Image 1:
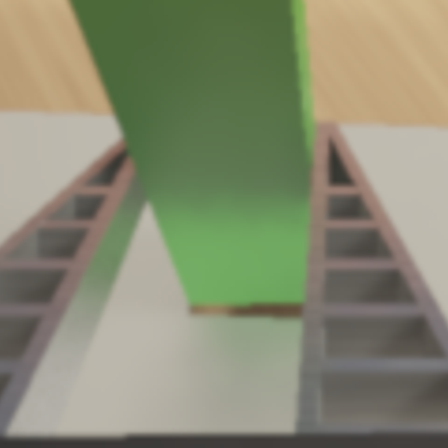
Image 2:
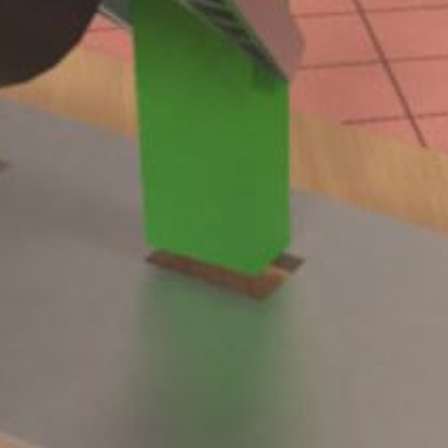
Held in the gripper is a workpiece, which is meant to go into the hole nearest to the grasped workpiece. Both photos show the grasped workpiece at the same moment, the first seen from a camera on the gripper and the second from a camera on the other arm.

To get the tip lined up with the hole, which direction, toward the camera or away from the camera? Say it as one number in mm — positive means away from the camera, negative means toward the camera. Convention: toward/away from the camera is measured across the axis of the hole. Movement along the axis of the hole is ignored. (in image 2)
-0.6

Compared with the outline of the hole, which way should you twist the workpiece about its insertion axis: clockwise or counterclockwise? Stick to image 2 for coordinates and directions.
Twist it clockwise.

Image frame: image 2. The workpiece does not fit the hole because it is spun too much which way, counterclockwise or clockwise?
counterclockwise

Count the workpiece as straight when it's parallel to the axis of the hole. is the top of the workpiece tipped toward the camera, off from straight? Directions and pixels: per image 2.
no

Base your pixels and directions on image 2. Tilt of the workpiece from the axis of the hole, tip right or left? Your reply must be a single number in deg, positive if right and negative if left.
-1.6

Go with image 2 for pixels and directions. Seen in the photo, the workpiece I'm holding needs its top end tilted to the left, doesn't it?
Yes

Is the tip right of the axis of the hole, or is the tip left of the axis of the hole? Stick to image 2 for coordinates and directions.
Left

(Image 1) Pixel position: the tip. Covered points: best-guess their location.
[257, 266]

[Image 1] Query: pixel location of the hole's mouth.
[266, 272]

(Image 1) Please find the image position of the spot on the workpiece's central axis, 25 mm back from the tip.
[241, 192]

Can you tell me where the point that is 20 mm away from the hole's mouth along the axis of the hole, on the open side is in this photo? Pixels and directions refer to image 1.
[254, 224]

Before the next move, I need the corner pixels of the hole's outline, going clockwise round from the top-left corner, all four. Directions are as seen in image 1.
[200, 225], [341, 231], [336, 320], [187, 314]

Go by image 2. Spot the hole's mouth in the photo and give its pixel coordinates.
[225, 260]

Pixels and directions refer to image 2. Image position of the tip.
[218, 244]

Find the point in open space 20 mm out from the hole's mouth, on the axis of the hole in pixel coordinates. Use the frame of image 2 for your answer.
[217, 143]

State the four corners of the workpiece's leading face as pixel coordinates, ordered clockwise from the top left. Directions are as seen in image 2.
[145, 243], [182, 214], [290, 245], [256, 276]

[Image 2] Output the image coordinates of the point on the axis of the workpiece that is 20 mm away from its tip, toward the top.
[214, 122]

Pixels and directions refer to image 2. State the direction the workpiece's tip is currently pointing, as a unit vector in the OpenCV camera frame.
[-0.08, 0.83, 0.54]

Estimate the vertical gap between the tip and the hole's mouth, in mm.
2.5

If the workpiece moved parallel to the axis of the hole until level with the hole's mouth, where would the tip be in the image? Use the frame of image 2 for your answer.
[219, 258]

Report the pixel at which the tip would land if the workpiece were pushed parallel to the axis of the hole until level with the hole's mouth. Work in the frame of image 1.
[259, 271]

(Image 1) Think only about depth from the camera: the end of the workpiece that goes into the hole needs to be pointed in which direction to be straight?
Away from the camera

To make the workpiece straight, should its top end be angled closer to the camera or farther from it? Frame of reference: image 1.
It should be angled closer to the camera.

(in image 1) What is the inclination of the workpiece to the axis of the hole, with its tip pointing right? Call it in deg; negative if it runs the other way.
-0.9
